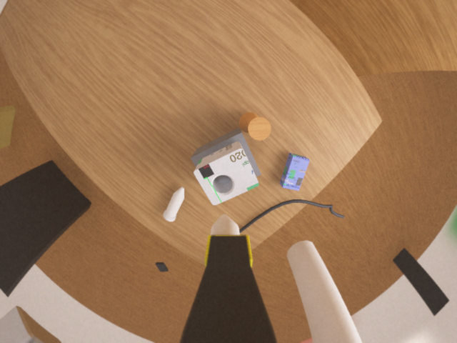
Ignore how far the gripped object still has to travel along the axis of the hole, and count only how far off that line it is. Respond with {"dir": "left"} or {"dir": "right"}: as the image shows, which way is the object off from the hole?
{"dir": "right"}
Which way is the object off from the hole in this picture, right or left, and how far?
Right, 2.1 mm
